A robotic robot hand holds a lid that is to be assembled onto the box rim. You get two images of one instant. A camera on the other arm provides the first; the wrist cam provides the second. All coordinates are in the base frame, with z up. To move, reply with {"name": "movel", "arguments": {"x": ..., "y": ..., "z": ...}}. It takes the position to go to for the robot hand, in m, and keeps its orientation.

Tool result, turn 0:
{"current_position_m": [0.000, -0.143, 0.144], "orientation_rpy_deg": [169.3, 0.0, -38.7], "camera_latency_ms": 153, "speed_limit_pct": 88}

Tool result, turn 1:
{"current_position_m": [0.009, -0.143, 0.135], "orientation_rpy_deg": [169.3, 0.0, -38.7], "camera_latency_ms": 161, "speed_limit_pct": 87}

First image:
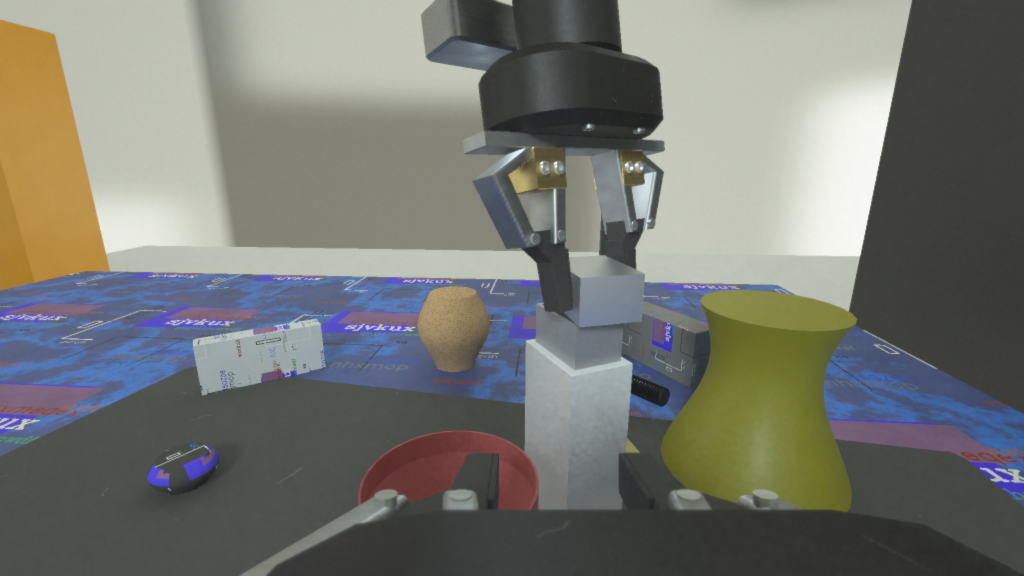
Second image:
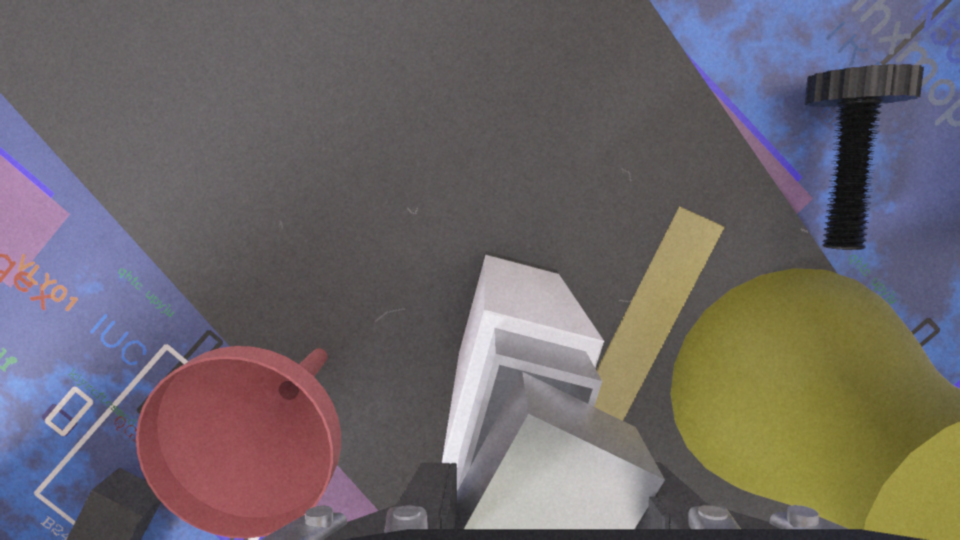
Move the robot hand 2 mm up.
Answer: {"name": "movel", "arguments": {"x": 0.009, "y": -0.143, "z": 0.137}}
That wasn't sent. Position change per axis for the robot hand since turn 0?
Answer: [0.009, 0.000, -0.009]
